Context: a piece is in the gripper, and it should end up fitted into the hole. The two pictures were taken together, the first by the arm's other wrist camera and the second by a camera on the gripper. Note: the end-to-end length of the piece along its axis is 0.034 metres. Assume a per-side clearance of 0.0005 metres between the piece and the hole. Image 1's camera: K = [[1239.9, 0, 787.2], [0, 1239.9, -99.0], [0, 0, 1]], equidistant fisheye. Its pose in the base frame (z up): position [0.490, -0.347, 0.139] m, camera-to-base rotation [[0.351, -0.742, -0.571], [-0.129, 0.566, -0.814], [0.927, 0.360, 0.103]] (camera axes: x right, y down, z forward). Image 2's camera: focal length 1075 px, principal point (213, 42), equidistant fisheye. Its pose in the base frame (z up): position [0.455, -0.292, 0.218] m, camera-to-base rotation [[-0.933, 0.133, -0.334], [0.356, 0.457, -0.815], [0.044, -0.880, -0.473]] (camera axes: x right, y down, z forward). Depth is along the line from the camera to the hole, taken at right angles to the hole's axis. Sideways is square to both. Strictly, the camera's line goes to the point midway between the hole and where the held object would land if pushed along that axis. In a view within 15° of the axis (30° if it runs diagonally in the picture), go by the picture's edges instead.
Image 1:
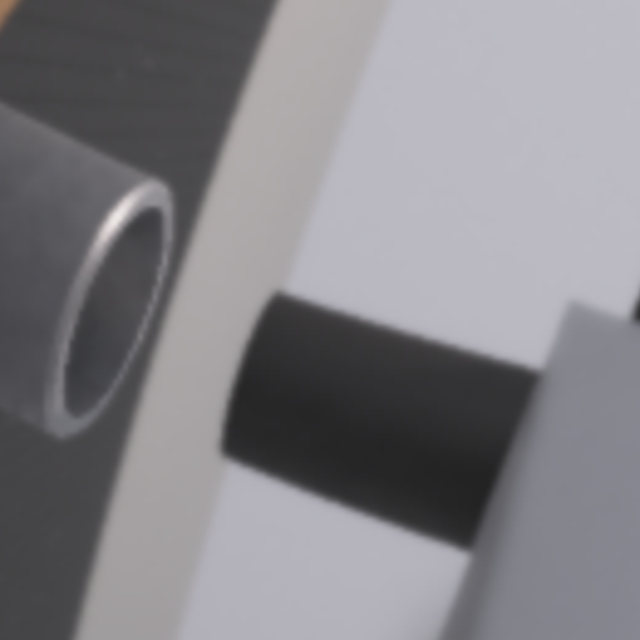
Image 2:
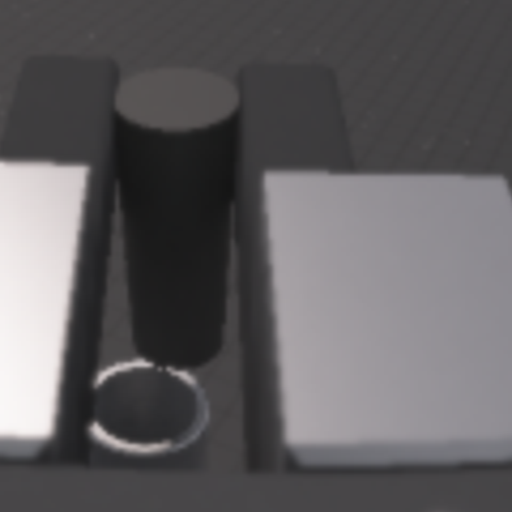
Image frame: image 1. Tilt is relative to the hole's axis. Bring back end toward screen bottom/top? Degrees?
Toward screen bottom, 2°
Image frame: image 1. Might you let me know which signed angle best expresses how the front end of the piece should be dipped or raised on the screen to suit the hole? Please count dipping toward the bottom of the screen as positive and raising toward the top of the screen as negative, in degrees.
-2°
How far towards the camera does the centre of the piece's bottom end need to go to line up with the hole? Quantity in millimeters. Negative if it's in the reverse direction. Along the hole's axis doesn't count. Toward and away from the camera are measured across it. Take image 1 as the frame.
5.6
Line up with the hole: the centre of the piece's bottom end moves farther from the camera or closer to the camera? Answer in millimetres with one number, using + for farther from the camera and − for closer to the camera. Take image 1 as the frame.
-5.6
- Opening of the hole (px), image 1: (116, 312)
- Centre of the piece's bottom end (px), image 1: (251, 374)
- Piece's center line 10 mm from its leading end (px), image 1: (408, 430)
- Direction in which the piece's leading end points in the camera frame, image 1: [-0.94, -0.32, -0.12]
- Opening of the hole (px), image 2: (144, 404)
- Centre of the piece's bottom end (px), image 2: (178, 339)
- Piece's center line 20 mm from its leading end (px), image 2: (176, 205)
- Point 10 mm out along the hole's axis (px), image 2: (144, 347)
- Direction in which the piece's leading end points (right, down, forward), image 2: [-0.01, 0.89, 0.45]
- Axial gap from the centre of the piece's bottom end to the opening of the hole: 7.7 mm
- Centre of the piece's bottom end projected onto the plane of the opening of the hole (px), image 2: (176, 382)
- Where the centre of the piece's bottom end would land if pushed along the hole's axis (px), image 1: (138, 323)
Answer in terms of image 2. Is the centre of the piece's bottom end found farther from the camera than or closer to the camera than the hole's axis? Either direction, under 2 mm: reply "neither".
Farther
